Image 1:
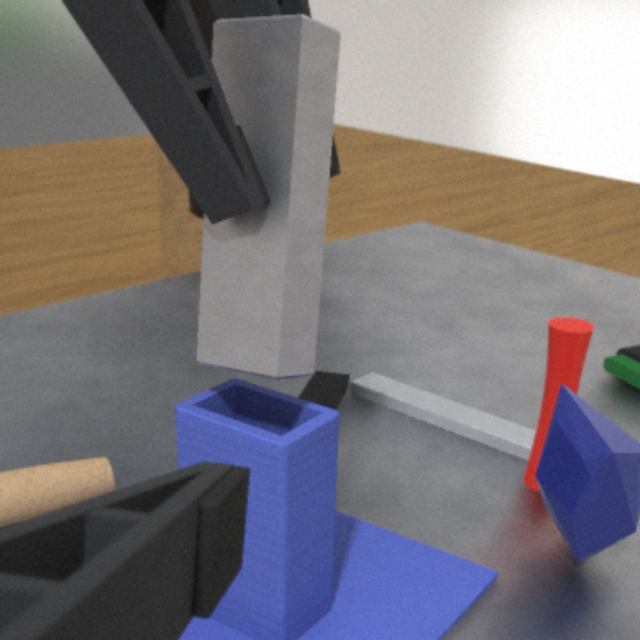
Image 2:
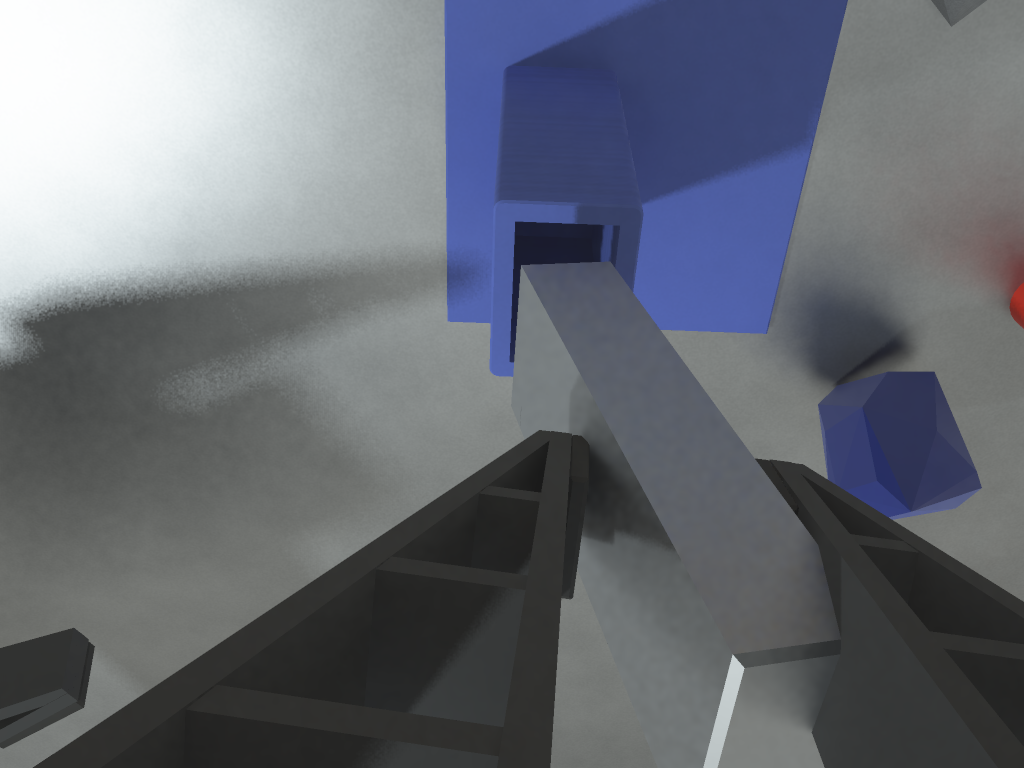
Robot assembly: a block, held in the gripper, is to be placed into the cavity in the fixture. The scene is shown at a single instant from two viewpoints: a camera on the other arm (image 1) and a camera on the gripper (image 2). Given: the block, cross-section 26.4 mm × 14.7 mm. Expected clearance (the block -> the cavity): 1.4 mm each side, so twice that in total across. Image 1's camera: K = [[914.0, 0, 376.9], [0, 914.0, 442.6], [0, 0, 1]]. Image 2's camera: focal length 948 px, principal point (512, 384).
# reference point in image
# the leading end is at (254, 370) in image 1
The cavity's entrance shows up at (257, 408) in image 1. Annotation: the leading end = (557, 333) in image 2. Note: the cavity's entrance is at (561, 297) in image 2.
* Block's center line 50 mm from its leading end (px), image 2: (662, 527)
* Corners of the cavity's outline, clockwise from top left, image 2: (515, 221), (620, 225), (603, 365), (509, 362)
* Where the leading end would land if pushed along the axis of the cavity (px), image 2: (556, 297)
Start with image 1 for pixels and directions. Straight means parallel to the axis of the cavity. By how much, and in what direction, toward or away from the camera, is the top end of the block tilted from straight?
14° away from the camera
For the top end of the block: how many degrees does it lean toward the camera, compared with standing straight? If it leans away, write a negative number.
-14°
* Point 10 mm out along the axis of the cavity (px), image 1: (257, 373)
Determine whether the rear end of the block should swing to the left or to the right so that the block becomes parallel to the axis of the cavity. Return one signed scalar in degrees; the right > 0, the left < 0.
-4
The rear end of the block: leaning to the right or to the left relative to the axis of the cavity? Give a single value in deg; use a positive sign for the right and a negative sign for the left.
4
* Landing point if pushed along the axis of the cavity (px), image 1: (255, 409)
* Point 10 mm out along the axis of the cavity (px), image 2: (563, 329)
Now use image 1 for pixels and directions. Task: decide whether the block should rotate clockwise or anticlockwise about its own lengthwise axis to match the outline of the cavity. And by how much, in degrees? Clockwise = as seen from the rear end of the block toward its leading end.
Anticlockwise, 2°
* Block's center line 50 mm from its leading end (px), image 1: (268, 166)
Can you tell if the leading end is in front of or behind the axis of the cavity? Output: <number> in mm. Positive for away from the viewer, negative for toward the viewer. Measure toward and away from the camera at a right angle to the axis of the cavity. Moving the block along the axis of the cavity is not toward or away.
-1
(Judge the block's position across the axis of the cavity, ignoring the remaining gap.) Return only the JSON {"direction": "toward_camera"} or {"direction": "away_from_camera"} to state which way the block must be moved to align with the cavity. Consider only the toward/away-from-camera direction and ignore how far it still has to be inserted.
{"direction": "away_from_camera"}
